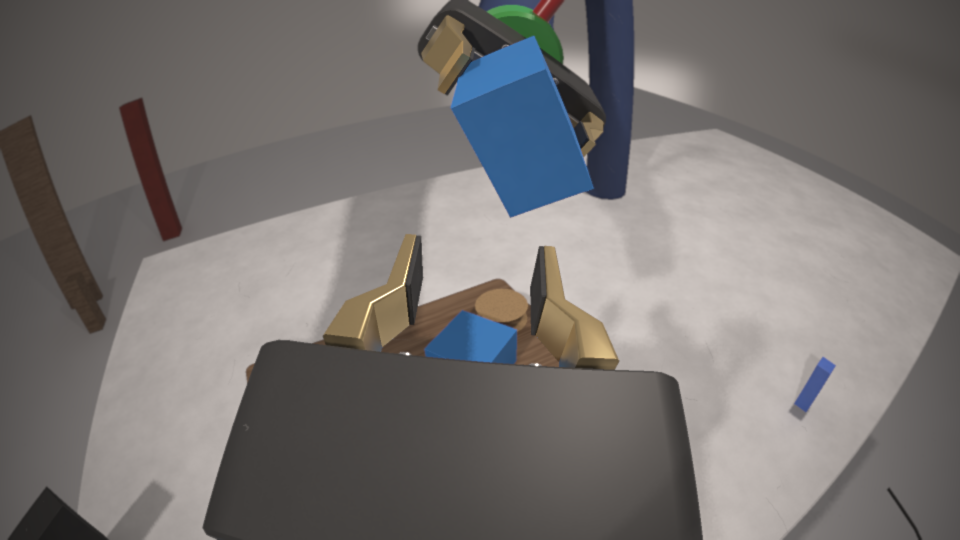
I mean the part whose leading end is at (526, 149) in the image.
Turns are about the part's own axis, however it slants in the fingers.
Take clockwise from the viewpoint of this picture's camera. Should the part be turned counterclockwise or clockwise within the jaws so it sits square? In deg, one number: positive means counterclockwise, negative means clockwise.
31
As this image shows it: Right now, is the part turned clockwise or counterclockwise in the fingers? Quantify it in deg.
31° clockwise
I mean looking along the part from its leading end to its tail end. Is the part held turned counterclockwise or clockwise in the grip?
clockwise
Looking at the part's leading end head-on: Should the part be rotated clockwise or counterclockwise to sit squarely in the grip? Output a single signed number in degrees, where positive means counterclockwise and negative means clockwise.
31
